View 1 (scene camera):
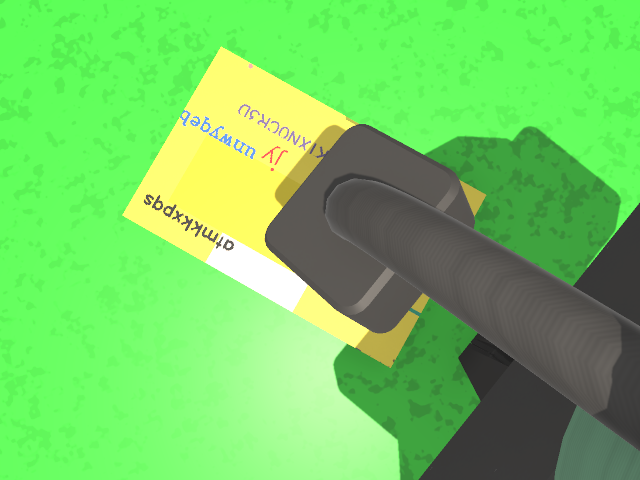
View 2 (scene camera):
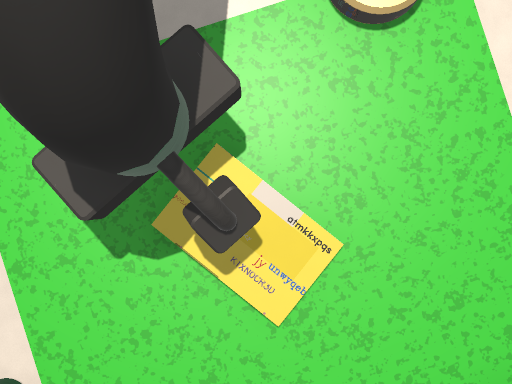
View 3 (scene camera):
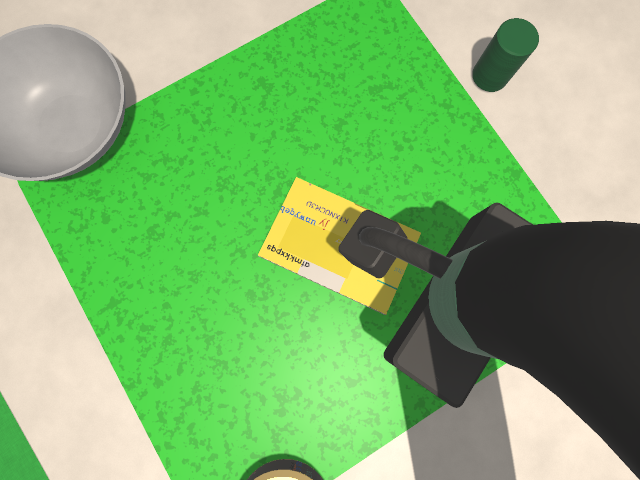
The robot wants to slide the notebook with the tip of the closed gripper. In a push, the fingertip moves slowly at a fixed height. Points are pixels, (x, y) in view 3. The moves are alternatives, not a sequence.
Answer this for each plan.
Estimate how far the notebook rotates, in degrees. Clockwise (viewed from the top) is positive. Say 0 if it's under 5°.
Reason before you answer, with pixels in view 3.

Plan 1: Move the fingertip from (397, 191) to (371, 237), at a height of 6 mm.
Center of mass: (339, 244)
Looking along the push, its line passes 23 mm left of the center of mass.
Pushing on the left turns it clockwise.
Answer: 16

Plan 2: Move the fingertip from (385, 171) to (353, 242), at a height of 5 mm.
Center of mass: (339, 244)
Looking along the push, its line passes 12 mm left of the center of mass.
Pushing on the left turns it clockwise.
Answer: 15

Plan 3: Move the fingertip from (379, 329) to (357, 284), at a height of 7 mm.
Center of mass: (339, 244)
Looking along the push, its line passes 2 mm left of the center of mass.
The fingertip meets that side 51° from head-on, so it slides along it, and the force ends up right of the center of mass.
That turns it counterclockwise.
Answer: -13
